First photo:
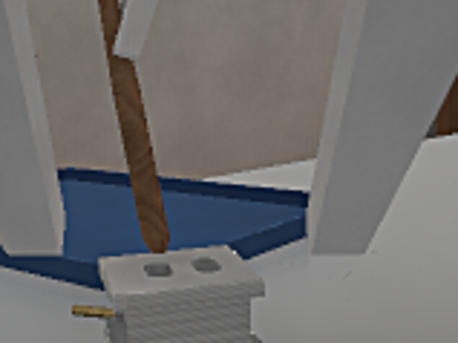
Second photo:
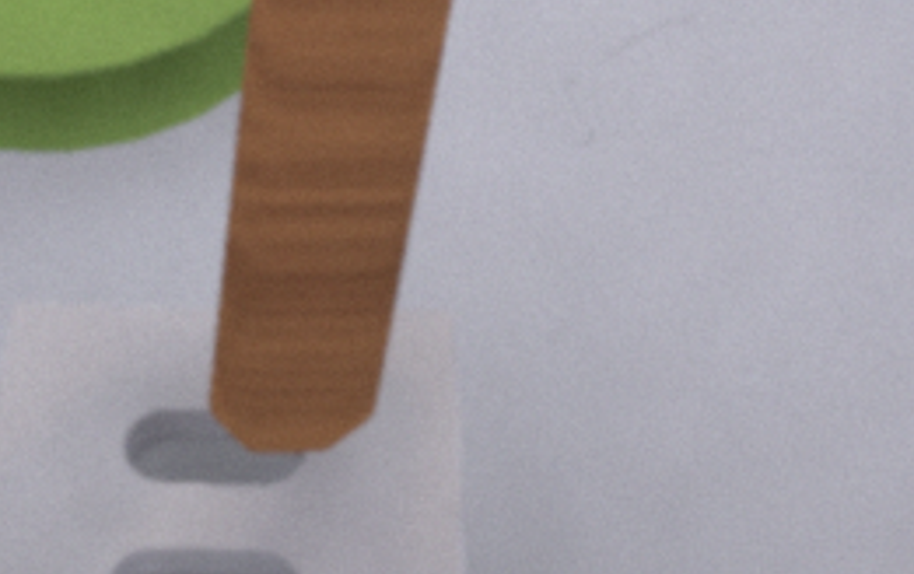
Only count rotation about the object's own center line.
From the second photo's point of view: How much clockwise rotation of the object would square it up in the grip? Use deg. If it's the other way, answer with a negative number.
10
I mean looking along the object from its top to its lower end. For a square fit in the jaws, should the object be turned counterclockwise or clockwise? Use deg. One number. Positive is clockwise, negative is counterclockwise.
10
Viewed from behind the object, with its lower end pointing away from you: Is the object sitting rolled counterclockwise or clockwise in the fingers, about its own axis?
counterclockwise
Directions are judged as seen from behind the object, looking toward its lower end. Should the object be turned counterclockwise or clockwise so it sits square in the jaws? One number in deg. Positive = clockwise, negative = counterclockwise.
10
